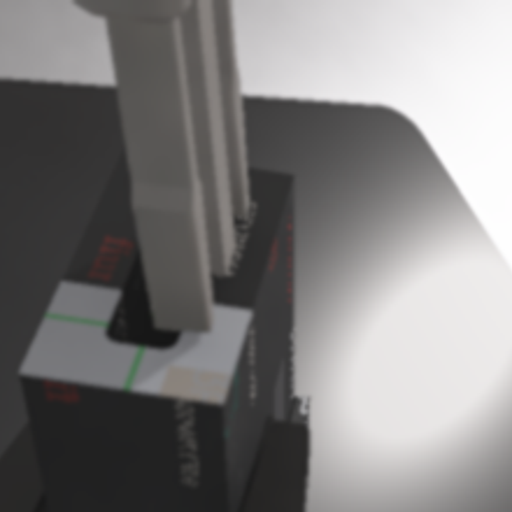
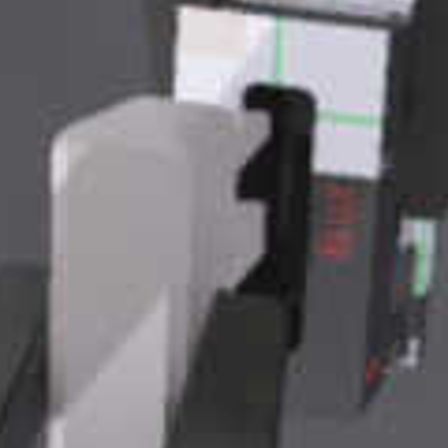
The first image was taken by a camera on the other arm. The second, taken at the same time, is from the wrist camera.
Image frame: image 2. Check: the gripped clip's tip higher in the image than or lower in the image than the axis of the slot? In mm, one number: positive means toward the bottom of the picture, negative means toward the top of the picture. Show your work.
Leading end at (234, 225), slot at (272, 220)
Gap along the axis ≈ 0.3 mm
Pushed straight in, it lands at (235, 224)
Its miss has a component of 4.0 px toward the bottom of the picture
Scale that way ≈ 12.91 px/mm
Offset = 4.0 / 12.91 = 0.3 mm
Answer: 0.3

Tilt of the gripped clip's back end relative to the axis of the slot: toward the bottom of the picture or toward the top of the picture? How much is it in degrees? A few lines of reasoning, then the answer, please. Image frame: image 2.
Leading end at (234, 225)
30 mm back along its center line: (169, 287)
If it were straight, that would be at (147, 285)
The difference has a component of 2.9 px toward the bottom of the picture
At about 15.56 px/mm, that's 2.9 / 15.56 = 0.2 mm
Its back end leans asin(0.2 / 30) = 0° that way
Answer: 0°

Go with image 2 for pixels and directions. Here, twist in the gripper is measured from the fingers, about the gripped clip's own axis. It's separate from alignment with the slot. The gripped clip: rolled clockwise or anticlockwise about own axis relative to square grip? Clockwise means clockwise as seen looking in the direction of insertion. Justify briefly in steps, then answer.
Across its leading end, its midline runs from (205, 222) to (264, 227)
Square in the fingers, that would run from (205, 220) to (264, 229)
So it's rolled about 3° anticlockwise
Answer: anticlockwise

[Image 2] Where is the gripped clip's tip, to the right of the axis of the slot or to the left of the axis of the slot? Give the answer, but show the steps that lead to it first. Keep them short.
Leading end at (234, 225), slot at (272, 220)
Gap along the axis ≈ 0.3 mm
Pushed straight in, it lands at (235, 224)
Its miss has a component of 37.0 px to the left
Scale that way ≈ 13.02 px/mm
Offset = 37.0 / 13.02 = 2.8 mm
Answer: left

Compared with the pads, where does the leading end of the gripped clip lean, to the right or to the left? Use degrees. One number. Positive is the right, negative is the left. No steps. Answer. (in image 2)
-3

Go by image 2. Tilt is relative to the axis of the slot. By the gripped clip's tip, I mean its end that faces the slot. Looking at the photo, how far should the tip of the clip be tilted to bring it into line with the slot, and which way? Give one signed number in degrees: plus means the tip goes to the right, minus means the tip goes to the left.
3°
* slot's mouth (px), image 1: (169, 264)
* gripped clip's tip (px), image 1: (204, 262)
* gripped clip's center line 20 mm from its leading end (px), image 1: (178, 43)
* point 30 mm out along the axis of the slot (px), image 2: (193, 279)
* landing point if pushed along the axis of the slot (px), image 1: (204, 265)
